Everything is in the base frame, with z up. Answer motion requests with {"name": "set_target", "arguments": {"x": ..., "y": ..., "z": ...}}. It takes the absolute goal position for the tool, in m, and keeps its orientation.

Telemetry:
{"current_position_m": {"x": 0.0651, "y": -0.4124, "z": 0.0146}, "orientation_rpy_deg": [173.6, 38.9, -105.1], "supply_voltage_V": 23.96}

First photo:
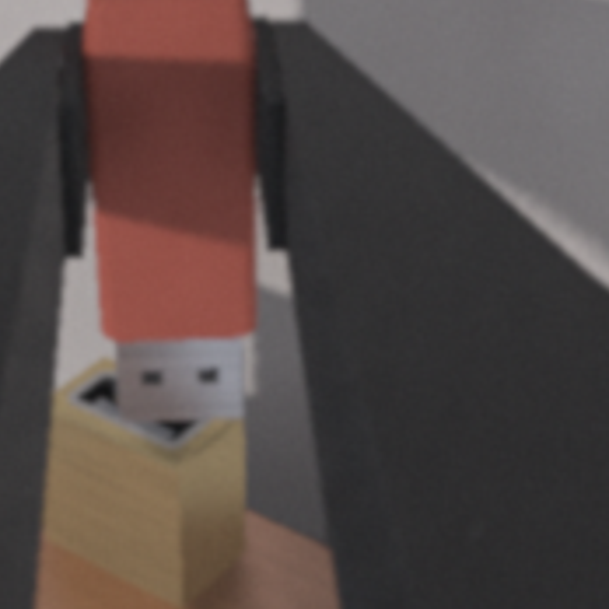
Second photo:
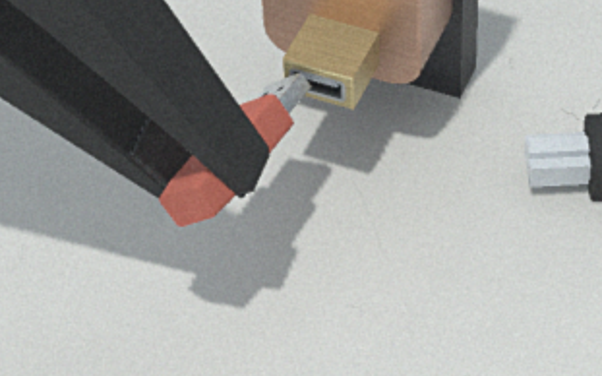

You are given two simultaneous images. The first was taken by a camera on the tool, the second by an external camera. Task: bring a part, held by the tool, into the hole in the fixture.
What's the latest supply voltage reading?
23.96 V
